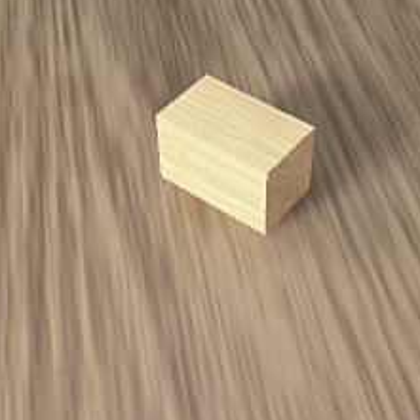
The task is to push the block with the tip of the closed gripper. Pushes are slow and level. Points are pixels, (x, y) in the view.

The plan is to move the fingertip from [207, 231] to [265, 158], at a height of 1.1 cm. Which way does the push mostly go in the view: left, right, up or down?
up

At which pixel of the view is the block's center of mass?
[234, 152]

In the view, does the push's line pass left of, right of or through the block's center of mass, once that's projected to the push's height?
Right of it

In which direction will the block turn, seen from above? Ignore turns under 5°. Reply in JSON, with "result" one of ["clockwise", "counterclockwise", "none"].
{"result": "counterclockwise"}
